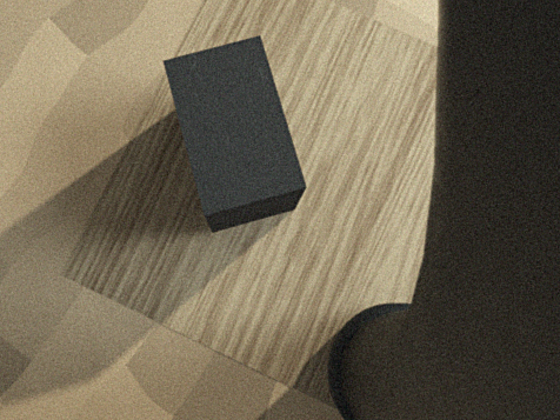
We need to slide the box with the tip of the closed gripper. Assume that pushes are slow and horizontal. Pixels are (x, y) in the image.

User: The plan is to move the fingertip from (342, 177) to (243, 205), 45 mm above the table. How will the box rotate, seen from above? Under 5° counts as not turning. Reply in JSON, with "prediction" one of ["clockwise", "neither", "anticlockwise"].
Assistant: {"prediction": "clockwise"}
